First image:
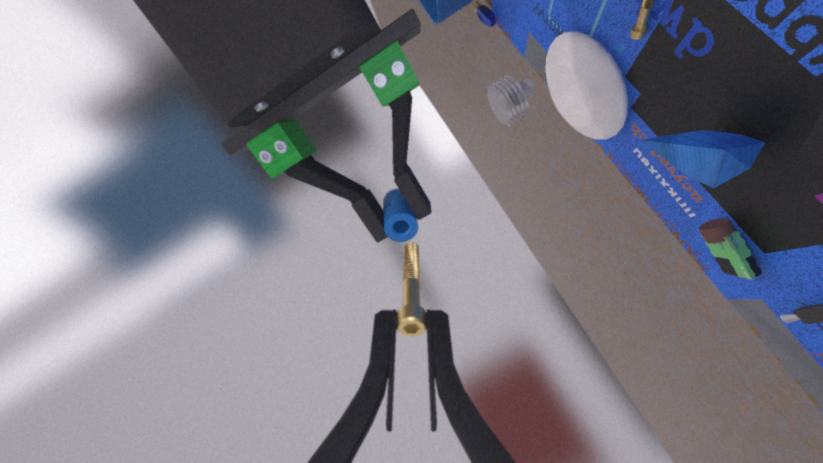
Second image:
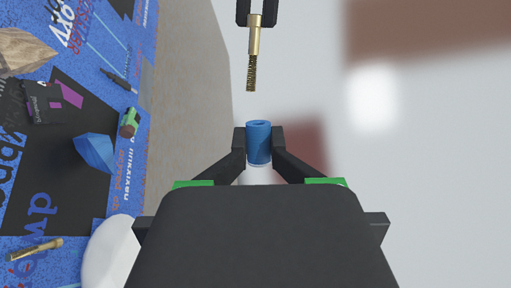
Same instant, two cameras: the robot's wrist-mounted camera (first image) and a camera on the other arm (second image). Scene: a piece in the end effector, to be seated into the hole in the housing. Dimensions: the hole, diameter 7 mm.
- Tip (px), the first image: (411, 247)
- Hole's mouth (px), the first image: (401, 228)
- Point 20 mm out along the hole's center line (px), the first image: (404, 255)
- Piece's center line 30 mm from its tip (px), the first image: (411, 307)
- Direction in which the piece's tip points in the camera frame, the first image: [0.00, -0.60, 0.80]
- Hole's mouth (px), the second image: (258, 122)
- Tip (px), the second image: (250, 91)
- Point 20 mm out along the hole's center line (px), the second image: (257, 88)
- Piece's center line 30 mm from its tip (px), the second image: (254, 32)
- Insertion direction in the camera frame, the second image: [0.03, 0.93, 0.36]
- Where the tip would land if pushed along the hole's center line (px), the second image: (251, 123)
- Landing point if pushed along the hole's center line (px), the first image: (407, 222)
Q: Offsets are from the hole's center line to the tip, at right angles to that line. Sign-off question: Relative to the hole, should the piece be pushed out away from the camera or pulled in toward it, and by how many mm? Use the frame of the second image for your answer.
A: Out away from the camera, 1 mm
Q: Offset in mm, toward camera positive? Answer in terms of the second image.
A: 1 mm
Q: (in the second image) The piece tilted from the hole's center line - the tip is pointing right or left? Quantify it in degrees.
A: Left, 7°
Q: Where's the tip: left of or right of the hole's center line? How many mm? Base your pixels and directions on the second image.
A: Left, 4 mm
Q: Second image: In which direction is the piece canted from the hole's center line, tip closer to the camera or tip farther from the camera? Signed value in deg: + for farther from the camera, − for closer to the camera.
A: 0
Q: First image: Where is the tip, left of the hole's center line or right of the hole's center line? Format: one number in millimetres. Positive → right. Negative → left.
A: 3
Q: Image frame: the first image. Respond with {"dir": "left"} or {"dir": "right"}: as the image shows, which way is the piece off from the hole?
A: {"dir": "right"}
